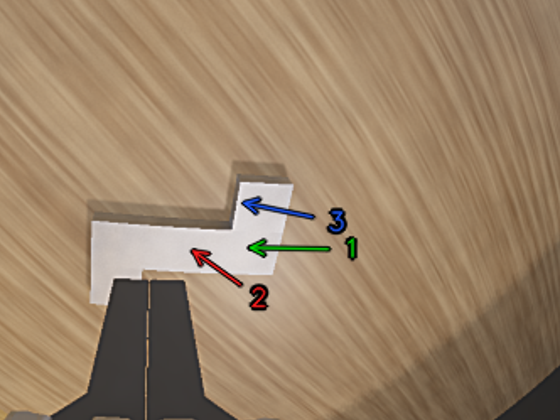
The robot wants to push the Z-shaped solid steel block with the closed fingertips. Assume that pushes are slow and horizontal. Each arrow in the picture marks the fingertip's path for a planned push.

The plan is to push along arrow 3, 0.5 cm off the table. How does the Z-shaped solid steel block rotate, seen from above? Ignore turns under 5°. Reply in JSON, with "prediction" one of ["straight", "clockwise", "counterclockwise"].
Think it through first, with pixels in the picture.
The push goes from [312, 217] to [244, 203].
In the picture, it goes mostly left.
The center of mass is at [185, 245].
The push's line passes above the center of mass.
Pushing left, above the center of mass, turns it counterclockwise.
Answer: {"prediction": "counterclockwise"}
